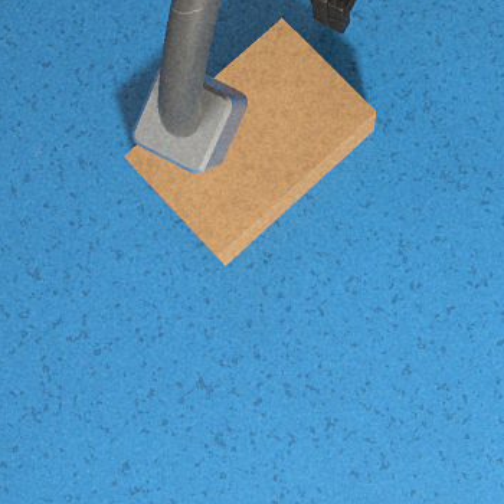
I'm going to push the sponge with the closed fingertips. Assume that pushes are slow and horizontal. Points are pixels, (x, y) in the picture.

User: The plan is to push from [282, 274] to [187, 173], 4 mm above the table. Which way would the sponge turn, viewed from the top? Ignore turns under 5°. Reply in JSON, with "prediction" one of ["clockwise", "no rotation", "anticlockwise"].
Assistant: {"prediction": "clockwise"}
